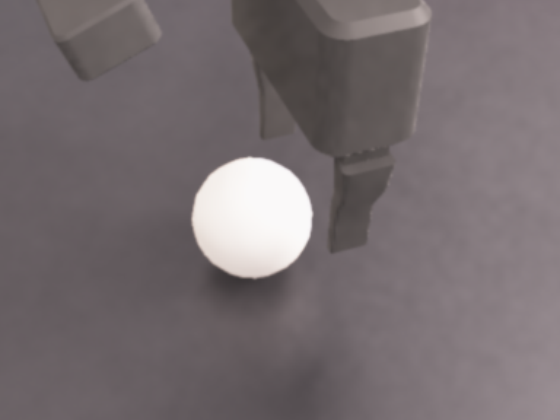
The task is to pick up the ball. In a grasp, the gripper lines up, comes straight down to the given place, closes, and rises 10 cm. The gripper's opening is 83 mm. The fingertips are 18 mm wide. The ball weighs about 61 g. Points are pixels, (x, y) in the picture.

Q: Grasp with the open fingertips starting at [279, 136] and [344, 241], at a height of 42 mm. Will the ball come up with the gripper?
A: No.
